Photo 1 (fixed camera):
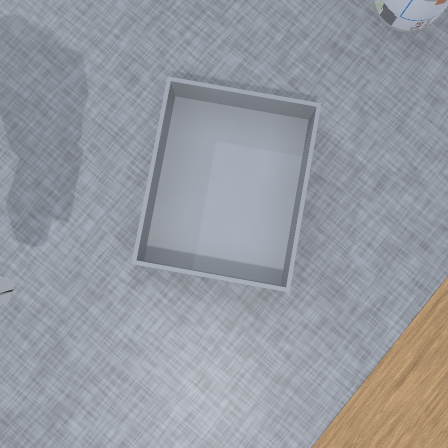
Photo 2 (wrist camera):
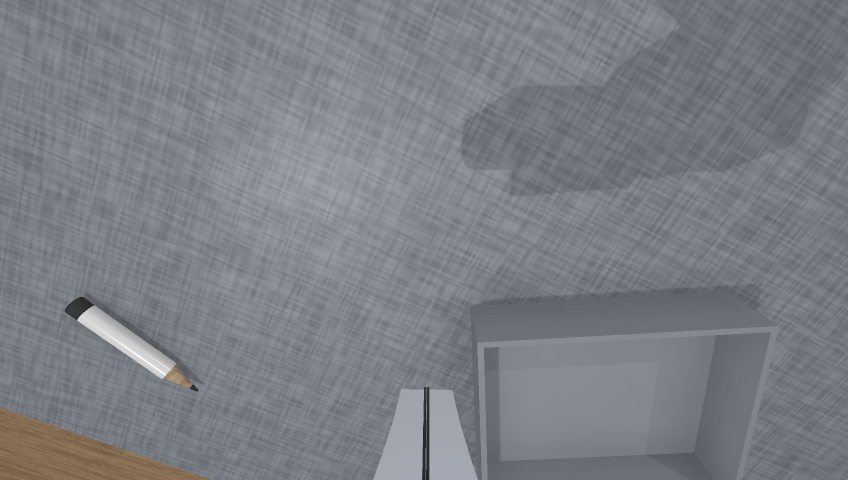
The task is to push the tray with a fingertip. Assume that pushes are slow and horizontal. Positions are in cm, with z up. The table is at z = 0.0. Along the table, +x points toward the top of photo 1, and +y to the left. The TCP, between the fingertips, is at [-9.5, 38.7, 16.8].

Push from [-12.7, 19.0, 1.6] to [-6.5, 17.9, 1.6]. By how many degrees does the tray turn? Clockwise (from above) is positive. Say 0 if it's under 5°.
-13
